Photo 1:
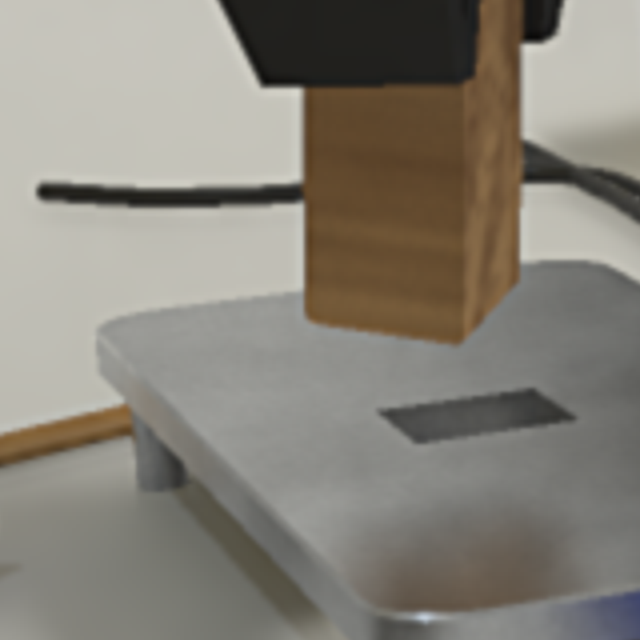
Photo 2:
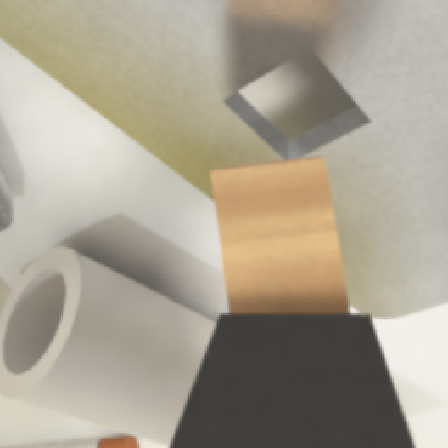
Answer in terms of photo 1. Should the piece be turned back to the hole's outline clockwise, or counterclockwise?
counterclockwise

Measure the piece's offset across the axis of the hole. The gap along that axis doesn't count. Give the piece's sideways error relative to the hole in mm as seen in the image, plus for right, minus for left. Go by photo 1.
-4.5 mm

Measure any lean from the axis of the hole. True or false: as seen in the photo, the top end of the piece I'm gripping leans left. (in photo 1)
False

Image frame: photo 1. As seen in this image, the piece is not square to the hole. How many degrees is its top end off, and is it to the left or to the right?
4.2 degrees, to the right

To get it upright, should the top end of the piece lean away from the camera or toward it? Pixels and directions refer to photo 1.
away

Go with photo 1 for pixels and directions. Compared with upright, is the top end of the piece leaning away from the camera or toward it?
toward

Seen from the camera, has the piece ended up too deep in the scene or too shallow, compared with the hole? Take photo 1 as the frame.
Too shallow
